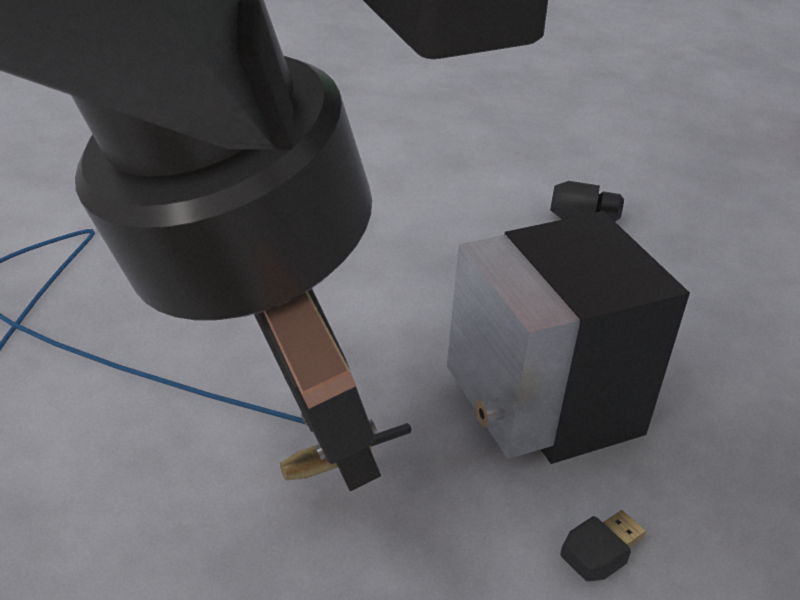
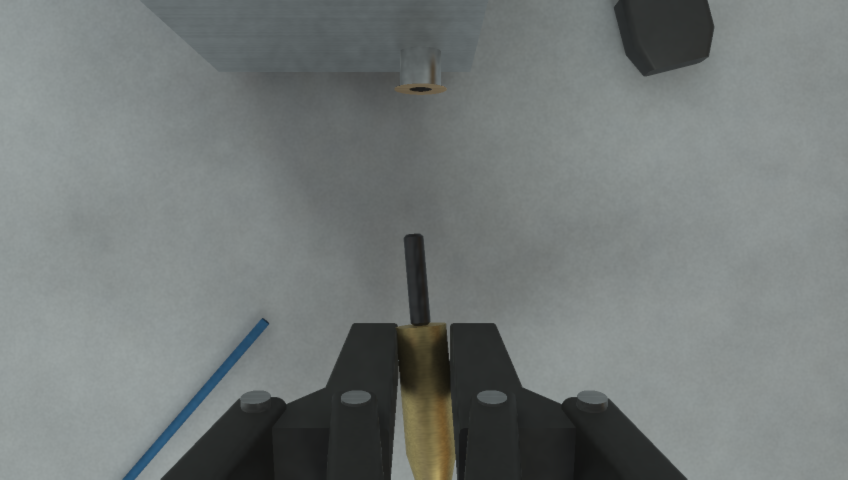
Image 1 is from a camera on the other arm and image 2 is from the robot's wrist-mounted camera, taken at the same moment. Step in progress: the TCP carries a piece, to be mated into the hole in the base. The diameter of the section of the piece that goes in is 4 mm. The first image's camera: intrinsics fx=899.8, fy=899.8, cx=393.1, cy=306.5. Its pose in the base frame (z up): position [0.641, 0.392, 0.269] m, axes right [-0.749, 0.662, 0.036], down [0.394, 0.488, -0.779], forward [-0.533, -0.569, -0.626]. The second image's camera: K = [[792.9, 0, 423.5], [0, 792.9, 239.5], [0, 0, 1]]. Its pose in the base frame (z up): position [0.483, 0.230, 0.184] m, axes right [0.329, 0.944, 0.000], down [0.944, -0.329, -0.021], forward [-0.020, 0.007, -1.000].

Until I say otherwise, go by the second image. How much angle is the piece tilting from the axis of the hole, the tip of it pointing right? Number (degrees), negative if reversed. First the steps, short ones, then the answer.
Tip at (413, 234)
30 mm back along its center line: (426, 386)
If it were straight, that would be at (413, 386)
The difference has a component of 12.8 px right
At about 5.1 px/mm, that's 12.8 / 5.1 = 2.5 mm
Its tail end leans asin(2.5 / 30) = 5° that way, so its tip points left
Answer: -5
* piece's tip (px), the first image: (409, 427)
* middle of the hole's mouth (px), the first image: (481, 413)
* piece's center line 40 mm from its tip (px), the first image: (309, 462)
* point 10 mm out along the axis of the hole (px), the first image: (457, 420)
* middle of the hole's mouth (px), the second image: (420, 89)
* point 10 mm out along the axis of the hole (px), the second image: (420, 139)
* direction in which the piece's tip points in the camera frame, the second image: [-0.08, -1.00, 0.03]
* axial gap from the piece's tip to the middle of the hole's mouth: 29.0 mm
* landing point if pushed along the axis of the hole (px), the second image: (413, 87)
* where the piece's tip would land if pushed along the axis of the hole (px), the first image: (480, 408)
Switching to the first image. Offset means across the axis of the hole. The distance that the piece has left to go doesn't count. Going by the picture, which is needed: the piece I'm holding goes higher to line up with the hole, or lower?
lower
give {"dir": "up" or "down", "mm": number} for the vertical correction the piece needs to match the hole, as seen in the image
{"dir": "down", "mm": 2.1}
